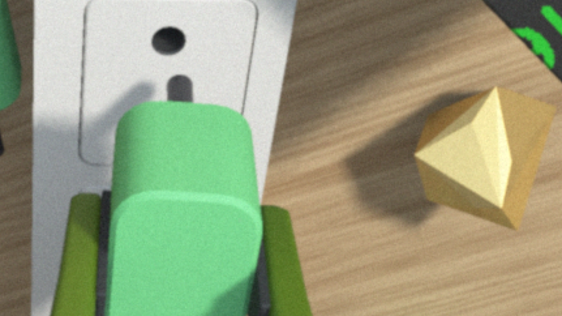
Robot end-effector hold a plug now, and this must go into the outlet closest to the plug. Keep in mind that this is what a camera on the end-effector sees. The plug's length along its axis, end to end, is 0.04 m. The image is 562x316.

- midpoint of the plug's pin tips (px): (174, 129)
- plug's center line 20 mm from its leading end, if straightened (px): (185, 206)
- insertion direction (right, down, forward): [0.00, -0.62, 0.79]

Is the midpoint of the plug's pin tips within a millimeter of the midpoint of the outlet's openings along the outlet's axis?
no

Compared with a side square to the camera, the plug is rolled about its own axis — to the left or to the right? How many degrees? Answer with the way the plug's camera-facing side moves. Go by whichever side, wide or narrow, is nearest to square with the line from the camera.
6° right
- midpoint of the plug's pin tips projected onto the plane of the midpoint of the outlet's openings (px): (171, 105)

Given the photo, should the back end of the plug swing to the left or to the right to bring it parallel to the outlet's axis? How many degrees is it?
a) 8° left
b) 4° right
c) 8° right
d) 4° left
b

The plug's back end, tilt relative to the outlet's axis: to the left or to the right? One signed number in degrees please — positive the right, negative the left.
-4
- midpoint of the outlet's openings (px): (164, 87)
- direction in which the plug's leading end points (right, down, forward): [0.07, -0.61, 0.79]

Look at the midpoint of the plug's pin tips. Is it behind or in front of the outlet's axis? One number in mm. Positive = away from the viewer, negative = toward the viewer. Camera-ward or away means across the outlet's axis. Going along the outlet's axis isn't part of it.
4

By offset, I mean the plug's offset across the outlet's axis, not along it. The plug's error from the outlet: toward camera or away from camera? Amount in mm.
Away from camera, 4 mm.
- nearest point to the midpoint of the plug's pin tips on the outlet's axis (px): (167, 111)
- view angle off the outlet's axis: 36°
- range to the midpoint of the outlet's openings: 19.7 cm

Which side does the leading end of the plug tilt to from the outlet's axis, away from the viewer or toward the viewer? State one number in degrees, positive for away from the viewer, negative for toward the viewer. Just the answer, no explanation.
1
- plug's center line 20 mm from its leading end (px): (176, 205)

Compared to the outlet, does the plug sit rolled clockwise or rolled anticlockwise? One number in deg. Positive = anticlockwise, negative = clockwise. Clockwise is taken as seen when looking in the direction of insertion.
0
